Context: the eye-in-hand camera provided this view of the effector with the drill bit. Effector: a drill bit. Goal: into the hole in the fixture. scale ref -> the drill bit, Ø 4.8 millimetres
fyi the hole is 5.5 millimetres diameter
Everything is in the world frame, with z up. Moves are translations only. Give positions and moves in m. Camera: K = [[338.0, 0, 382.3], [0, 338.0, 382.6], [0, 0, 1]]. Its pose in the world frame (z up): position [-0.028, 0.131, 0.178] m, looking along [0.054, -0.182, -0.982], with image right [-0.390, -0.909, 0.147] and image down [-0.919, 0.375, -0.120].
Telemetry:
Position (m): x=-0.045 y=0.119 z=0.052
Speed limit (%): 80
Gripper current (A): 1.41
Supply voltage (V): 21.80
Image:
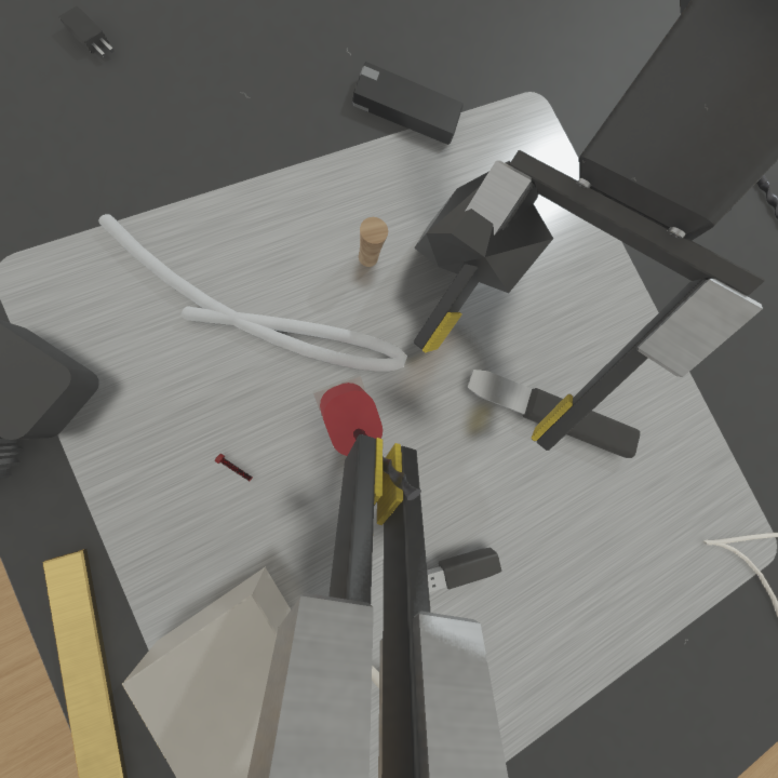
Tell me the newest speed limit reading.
80%

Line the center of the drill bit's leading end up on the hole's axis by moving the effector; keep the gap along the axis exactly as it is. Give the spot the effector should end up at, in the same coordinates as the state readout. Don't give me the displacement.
x=-0.047 y=0.118 z=0.051
